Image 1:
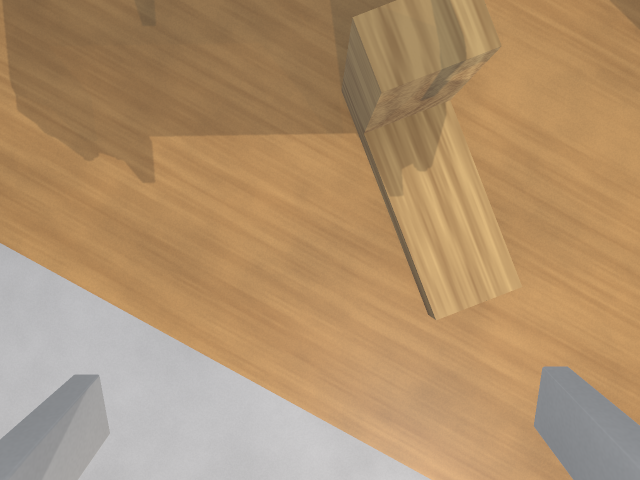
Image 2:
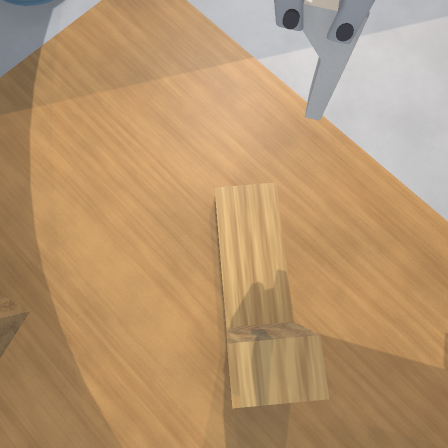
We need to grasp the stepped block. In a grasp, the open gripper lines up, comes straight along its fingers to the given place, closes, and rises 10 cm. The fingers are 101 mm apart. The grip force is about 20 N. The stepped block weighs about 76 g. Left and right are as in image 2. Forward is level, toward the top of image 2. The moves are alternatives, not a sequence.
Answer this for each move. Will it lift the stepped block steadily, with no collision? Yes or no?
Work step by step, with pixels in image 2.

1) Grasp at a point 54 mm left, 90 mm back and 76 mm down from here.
Open fingertips: (197, 323) and (370, 373)
Their height above the table: 28 mm
Way in: clear.
The fingers overlap it by 40 mm from their tips.
Width at the pads: 49 mm
Once gripped, the pads press on it head-on.
Weight: about 76 g
Center of mass: (259, 306)
The pads can hold that.
Answer: Yes

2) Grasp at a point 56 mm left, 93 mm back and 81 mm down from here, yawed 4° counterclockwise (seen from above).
Open fingertips: (192, 334) and (363, 371)
Their height above the table: 23 mm
Way in: clear.
The fingers overlap it by 45 mm from their tips.
Width at the pads: 48 mm
Once gripped, the pads press on it head-on.
Weight: about 76 g
Center of mass: (259, 306)
The pads can hold that.
Answer: Yes
